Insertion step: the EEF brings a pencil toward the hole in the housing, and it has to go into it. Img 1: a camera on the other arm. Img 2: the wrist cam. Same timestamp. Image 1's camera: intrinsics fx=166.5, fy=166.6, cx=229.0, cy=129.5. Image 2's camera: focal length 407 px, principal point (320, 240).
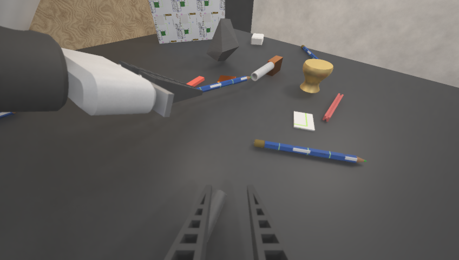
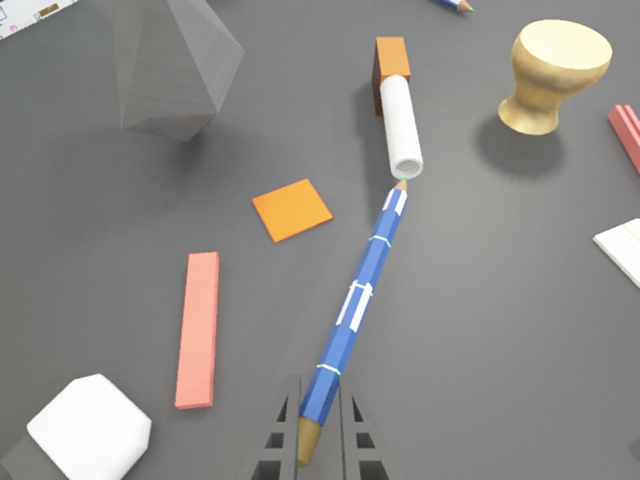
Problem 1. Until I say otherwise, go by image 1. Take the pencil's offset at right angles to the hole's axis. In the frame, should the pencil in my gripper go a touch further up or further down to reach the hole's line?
down

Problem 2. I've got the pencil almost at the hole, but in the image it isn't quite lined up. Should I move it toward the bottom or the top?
bottom

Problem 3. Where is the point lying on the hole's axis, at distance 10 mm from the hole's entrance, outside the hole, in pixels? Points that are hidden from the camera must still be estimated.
(250, 79)

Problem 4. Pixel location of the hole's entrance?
(254, 76)

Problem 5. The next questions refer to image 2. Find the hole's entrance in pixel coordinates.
(407, 168)

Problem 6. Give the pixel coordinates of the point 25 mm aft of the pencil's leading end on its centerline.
(387, 222)

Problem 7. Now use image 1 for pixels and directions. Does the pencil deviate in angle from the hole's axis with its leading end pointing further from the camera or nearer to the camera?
nearer

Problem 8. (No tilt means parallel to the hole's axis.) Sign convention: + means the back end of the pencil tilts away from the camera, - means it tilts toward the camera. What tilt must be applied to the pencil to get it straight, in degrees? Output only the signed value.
-15.3

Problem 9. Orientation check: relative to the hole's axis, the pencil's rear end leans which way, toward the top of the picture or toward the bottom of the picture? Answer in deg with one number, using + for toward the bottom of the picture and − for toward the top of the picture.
-16.2

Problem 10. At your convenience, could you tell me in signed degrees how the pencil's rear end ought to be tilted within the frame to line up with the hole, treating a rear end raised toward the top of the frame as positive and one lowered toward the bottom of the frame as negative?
-16.2°

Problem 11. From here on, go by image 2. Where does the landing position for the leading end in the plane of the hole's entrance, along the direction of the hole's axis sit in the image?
(403, 166)

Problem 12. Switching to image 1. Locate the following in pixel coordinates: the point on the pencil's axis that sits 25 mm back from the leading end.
(237, 80)

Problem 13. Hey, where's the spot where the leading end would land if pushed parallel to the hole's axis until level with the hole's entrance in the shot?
(253, 75)

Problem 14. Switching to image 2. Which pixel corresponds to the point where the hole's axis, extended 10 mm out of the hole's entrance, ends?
(409, 186)

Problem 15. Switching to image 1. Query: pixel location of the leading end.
(251, 77)

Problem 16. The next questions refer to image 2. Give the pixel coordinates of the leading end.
(405, 177)
